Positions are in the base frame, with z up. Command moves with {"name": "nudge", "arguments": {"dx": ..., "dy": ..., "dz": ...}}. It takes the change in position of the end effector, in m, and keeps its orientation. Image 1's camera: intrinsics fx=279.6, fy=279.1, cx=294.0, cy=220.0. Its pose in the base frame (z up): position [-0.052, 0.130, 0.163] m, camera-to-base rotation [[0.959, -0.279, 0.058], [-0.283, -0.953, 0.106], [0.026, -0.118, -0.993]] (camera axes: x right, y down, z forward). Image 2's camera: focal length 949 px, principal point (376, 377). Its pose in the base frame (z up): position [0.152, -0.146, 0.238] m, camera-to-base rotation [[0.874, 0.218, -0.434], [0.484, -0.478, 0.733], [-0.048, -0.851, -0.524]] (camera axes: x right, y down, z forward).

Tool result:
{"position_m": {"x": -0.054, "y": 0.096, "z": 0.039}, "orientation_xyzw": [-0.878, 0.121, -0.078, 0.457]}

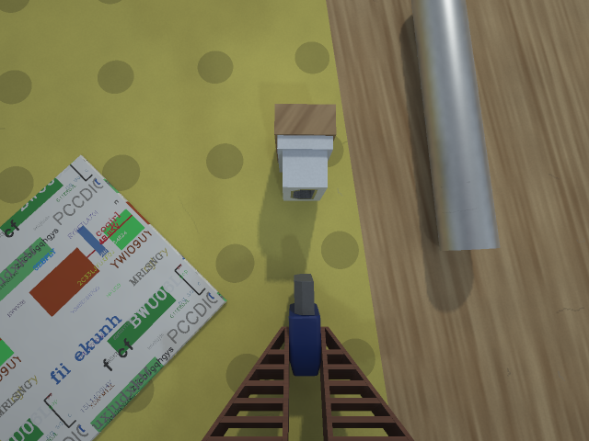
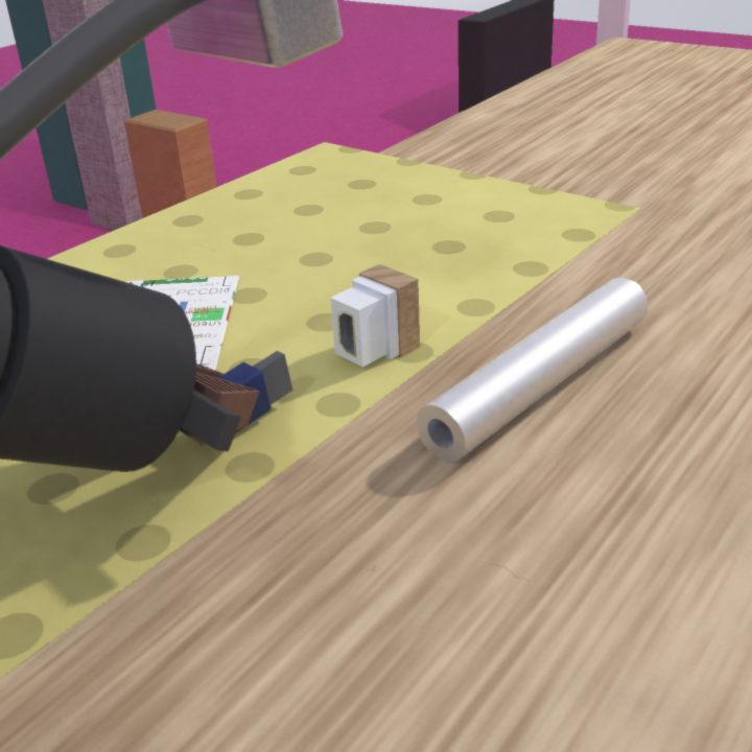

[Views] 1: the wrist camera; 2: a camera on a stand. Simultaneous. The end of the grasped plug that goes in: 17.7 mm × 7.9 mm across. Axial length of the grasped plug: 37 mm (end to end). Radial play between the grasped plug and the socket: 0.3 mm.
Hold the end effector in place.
{"name": "nudge", "arguments": {"dx": 0.000, "dy": 0.000, "dz": 0.000}}
